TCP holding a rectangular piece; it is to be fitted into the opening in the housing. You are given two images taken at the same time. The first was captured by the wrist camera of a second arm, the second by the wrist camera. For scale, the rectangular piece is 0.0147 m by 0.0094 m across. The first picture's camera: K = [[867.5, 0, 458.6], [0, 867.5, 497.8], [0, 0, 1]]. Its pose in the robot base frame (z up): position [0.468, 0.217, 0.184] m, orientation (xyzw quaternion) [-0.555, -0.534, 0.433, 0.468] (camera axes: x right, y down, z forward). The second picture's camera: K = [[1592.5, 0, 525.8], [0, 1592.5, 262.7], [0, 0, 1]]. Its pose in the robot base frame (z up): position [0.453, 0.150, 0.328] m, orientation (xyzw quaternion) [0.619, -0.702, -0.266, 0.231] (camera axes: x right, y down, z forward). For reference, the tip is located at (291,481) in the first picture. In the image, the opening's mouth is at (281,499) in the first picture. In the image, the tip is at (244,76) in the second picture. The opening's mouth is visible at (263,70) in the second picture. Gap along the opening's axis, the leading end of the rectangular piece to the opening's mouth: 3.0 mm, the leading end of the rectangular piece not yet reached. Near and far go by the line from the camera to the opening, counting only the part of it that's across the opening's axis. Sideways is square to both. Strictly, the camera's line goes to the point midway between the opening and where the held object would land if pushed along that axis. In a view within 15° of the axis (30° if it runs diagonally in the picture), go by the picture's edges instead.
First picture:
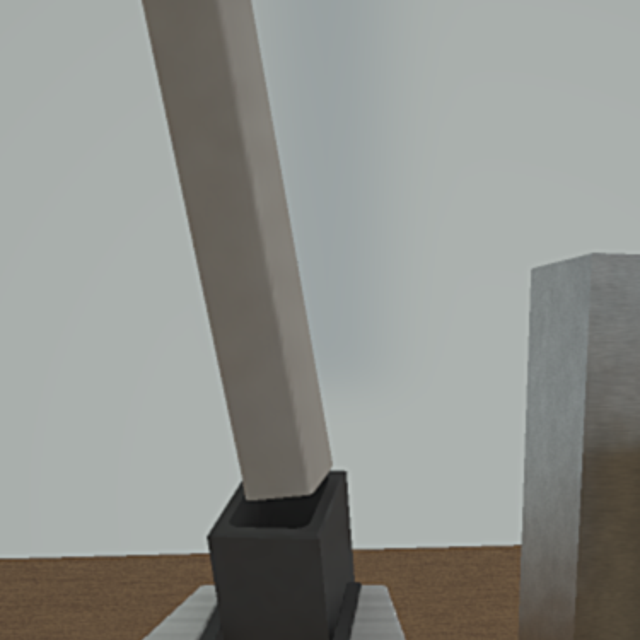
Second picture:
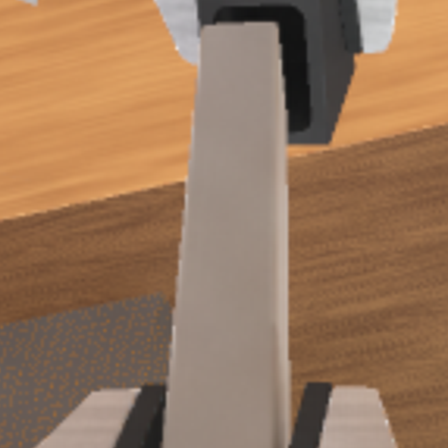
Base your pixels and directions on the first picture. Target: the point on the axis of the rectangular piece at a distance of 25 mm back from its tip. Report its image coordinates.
(257,304)
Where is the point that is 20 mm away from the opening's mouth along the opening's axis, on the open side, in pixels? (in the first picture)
(266,367)
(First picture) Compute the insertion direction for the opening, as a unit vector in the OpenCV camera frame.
[0.01, 0.88, 0.47]
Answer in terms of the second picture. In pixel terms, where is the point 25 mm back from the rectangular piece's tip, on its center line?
(240,177)
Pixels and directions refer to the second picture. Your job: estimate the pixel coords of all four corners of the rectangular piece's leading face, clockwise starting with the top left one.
(200,25), (277,20), (287,126), (213,130)
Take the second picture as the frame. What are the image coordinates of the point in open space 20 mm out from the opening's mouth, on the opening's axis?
(236,121)
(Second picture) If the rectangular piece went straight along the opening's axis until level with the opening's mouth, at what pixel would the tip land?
(248,69)
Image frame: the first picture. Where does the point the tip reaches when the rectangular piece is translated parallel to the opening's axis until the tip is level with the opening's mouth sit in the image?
(293,499)
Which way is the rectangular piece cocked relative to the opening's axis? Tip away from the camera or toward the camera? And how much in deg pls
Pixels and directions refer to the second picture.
4° toward
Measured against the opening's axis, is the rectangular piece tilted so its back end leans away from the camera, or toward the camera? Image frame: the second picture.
away
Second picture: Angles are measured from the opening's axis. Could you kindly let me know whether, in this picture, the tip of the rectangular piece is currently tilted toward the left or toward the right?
The tip is tilted toward the left.
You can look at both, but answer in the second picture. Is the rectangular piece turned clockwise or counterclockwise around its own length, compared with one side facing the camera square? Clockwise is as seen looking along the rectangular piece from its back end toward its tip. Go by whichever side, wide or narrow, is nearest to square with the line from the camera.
counterclockwise
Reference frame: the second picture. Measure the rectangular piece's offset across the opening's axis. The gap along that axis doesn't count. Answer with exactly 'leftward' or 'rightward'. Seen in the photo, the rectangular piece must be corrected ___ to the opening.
rightward
